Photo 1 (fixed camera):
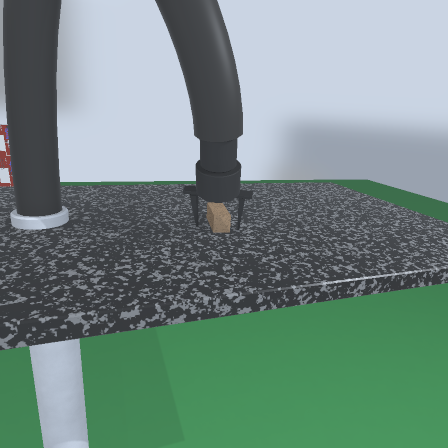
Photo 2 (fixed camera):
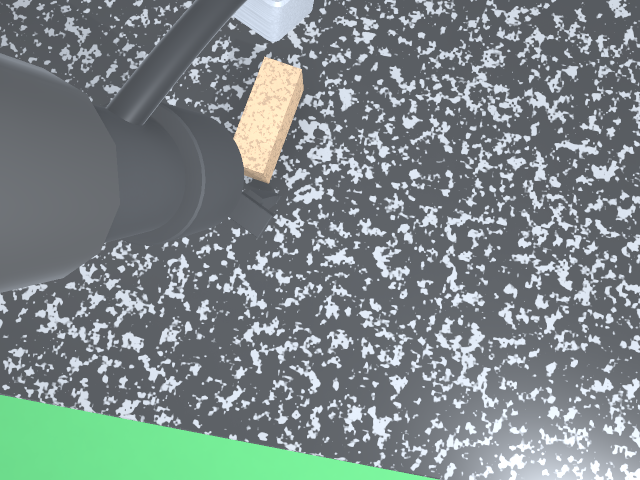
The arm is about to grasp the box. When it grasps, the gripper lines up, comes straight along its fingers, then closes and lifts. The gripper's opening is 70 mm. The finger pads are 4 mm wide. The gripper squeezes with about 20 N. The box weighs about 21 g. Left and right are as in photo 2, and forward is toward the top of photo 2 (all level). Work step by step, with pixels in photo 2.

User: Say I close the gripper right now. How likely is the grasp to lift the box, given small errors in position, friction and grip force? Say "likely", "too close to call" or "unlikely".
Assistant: Open fingertips: [207, 146] and [276, 196]
Their height above the table: 8 mm
Way in: clear.
The fingers overlap it by 14 mm from their tips.
They meet a corner or a slope.
That's too steep for friction to hold.
Answer: unlikely
